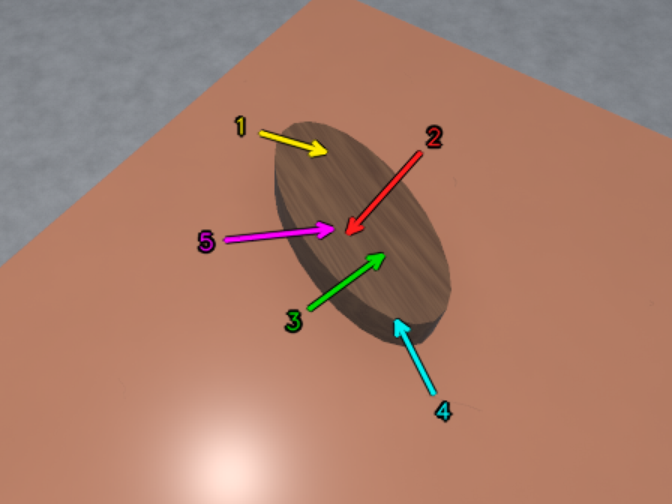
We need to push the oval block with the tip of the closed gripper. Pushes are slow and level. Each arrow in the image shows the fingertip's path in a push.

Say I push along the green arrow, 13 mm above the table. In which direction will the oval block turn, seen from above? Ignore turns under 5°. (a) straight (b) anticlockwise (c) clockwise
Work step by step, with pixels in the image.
The push goes from (309, 308) to (381, 255).
In the image, it goes mostly right.
The center of mass is at (352, 225).
The push's line passes below the center of mass.
Pushing right, below the center of mass, turns it counterclockwise.
Answer: b
